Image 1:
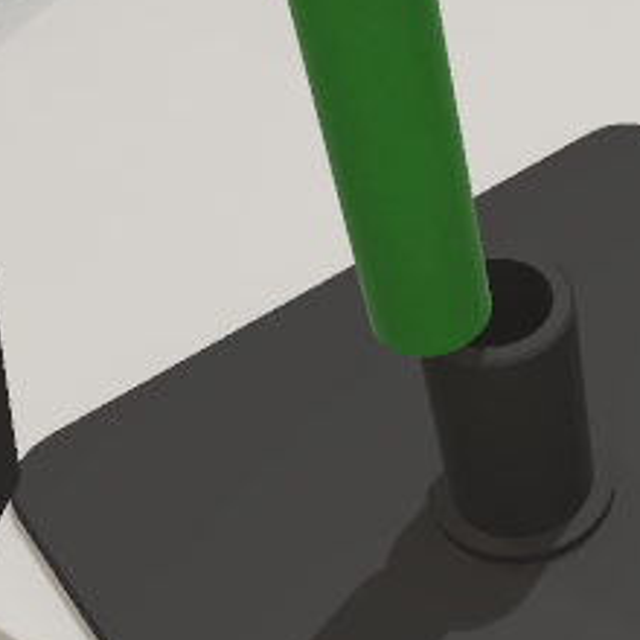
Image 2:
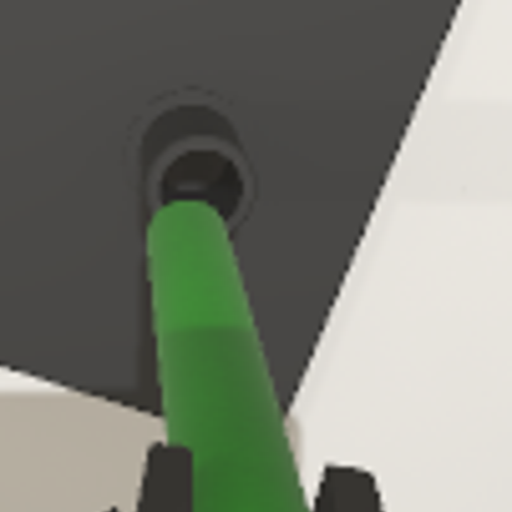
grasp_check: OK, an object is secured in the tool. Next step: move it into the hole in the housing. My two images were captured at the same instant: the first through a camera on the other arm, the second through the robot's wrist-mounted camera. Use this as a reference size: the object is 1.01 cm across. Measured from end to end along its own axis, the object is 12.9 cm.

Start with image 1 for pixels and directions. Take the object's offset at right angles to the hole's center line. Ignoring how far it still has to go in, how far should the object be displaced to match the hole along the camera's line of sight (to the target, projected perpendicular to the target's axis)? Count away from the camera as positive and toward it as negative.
+2.8 mm

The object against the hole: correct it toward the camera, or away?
away

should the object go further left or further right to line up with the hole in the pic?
further right
